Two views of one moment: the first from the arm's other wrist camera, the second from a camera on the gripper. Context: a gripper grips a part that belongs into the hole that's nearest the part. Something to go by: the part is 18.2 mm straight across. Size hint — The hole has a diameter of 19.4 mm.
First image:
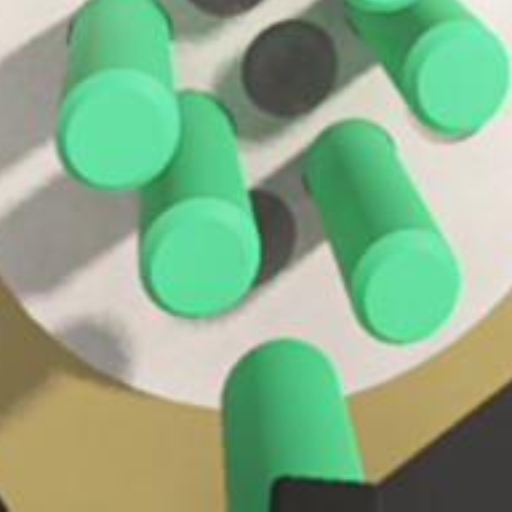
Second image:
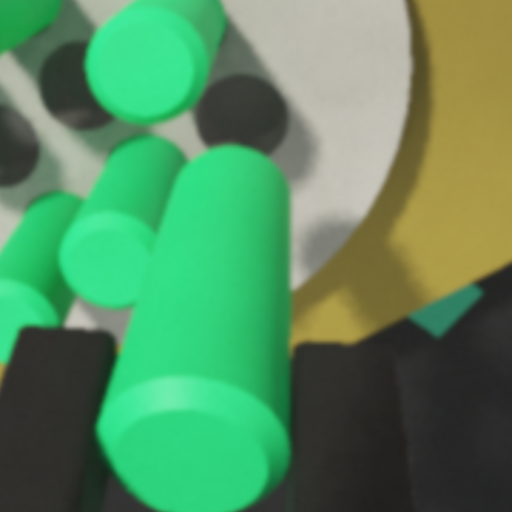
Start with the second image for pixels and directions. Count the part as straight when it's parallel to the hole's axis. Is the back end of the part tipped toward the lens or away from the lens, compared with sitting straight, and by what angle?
Away from the lens, 3°
